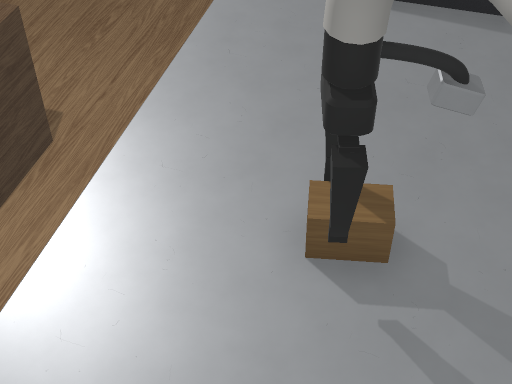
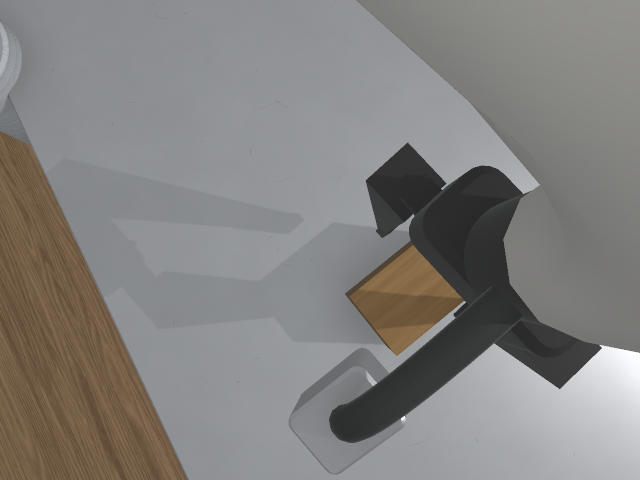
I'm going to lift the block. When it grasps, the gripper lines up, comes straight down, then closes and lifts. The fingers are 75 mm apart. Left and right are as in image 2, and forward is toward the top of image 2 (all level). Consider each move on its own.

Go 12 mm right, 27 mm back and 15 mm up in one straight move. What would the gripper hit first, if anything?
Nothing

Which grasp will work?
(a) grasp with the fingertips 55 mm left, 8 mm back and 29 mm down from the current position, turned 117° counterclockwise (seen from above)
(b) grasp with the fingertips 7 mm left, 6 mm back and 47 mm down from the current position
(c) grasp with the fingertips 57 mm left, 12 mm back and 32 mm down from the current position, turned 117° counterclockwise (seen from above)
(b)

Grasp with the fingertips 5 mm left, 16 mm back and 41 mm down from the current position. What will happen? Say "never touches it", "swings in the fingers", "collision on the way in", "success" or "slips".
success

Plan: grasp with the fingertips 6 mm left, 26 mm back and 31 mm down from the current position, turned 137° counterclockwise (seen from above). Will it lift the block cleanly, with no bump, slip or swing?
No.

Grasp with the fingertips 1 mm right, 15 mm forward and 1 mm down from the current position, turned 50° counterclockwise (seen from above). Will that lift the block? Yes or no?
No

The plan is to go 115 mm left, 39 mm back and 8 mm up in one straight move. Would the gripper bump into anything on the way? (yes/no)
yes

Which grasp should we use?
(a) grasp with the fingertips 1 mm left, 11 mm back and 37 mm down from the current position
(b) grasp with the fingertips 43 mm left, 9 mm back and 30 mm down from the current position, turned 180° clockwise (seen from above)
(a)

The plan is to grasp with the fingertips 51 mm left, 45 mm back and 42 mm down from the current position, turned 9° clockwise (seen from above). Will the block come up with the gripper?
No.

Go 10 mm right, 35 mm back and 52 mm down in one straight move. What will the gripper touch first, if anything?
The block

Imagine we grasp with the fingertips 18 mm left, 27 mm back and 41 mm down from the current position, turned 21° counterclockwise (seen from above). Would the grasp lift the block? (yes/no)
yes
